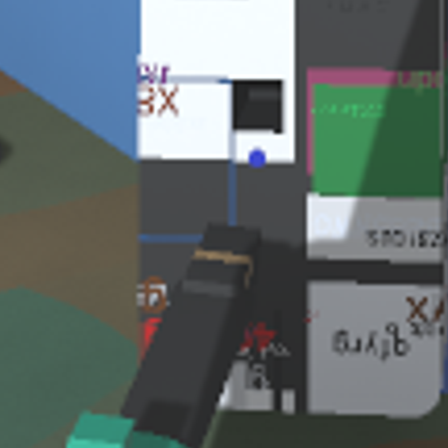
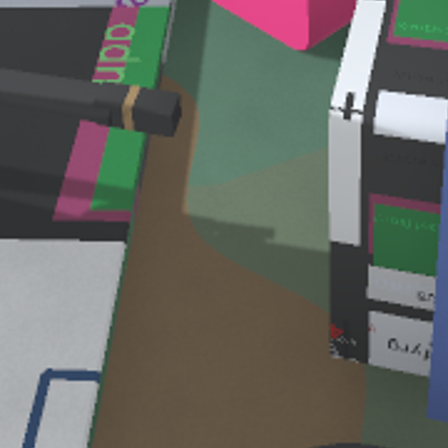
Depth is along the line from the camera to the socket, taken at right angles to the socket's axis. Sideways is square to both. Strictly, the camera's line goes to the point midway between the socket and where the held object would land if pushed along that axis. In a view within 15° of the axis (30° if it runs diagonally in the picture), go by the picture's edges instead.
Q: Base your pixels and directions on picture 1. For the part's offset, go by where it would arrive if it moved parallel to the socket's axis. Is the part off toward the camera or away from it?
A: away
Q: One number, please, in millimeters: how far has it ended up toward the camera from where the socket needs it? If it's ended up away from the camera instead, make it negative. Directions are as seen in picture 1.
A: -2.4 mm
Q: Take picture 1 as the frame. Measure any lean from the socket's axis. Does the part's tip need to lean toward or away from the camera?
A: It needs to lean toward the camera.
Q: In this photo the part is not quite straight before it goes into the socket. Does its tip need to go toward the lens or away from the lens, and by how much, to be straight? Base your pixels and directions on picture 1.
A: Toward the lens, 3°
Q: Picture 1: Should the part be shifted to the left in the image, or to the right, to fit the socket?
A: It should be shifted to the left.
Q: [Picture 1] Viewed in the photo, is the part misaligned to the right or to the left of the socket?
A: Right
